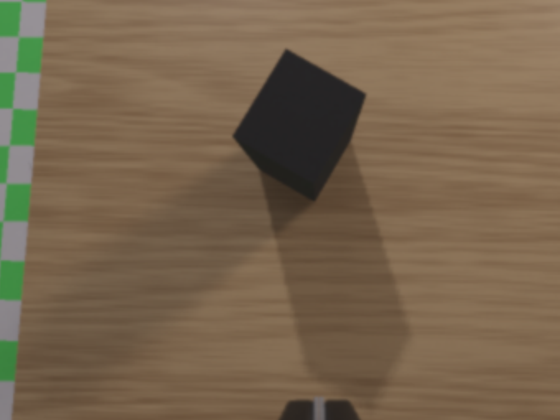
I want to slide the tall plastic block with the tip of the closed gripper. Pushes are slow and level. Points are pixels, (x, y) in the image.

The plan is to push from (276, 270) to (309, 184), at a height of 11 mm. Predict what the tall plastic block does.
It slides, and turns counterclockwise by about 15° (seen from above).

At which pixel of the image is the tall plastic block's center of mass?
(302, 138)
